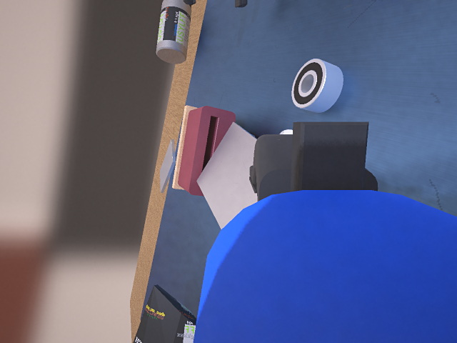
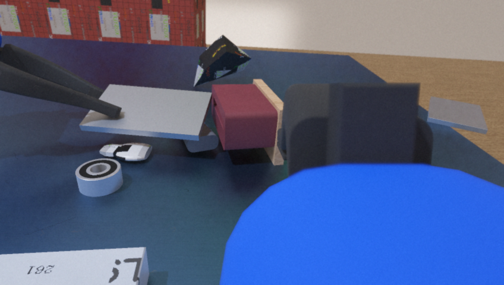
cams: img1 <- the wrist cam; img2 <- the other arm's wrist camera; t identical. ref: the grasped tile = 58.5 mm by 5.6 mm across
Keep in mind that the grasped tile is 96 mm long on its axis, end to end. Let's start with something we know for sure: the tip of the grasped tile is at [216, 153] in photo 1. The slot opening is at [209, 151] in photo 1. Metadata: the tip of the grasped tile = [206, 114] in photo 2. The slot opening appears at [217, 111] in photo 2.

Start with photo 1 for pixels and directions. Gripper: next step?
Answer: Tilt the grasped tile's back end 18° up in the image, pivoting on its tip. Twist it 17° counterclockwise, as seen from its back end. Shift the grasped tile 0.6 mm up in the image and 3.3 mm toward the camera. Then slide it straight in.
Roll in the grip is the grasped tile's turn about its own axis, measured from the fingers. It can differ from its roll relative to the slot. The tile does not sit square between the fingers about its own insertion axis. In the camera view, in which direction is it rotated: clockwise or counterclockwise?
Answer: Clockwise
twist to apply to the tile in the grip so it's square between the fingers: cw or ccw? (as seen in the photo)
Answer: ccw
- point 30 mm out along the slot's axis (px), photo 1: [222, 153]
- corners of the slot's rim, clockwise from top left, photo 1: [211, 116], [218, 117], [207, 185], [200, 184]
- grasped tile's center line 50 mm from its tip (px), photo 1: [239, 180]
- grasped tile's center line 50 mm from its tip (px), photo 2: [148, 110]
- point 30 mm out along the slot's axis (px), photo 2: [181, 112]
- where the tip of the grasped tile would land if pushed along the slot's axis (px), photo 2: [217, 114]
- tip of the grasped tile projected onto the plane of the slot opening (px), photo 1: [212, 152]
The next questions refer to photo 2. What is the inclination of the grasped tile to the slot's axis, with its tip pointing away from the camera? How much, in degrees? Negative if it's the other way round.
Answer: -17
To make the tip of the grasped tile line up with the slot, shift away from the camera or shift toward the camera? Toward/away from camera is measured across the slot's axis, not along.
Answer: toward
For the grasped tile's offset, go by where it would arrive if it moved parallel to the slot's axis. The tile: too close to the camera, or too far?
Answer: Too far
